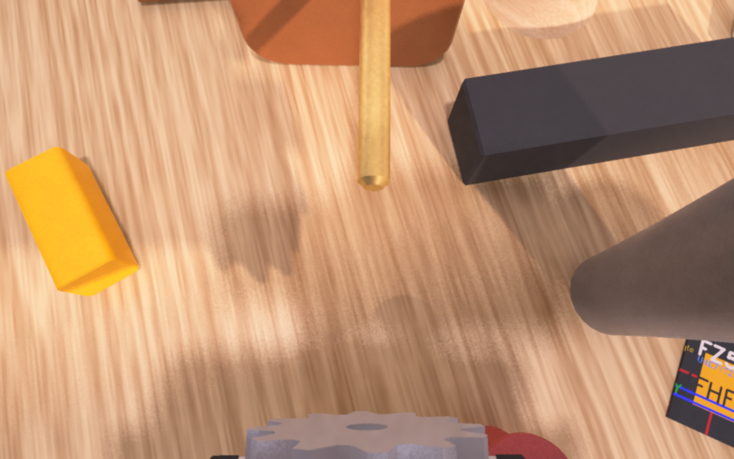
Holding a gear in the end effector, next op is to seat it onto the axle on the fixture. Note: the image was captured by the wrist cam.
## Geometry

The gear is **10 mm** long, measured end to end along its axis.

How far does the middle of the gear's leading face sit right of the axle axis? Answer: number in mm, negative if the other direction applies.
-0.7
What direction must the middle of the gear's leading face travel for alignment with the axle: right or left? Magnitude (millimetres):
0.7 mm right
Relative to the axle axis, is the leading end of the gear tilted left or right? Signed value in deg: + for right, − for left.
-1
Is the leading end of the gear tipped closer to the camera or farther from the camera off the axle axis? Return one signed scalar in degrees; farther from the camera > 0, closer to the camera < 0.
0
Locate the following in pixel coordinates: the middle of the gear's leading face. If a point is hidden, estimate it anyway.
(367, 426)
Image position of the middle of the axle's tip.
(373, 187)
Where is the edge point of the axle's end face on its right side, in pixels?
(383, 187)
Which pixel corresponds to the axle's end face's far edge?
(373, 191)
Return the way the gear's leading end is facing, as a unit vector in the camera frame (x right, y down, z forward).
[0.00, -0.97, 0.25]
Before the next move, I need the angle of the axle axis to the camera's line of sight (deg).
70
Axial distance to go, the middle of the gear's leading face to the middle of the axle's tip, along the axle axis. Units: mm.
38.9 mm
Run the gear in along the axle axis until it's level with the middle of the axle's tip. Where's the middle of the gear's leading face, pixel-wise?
(369, 188)
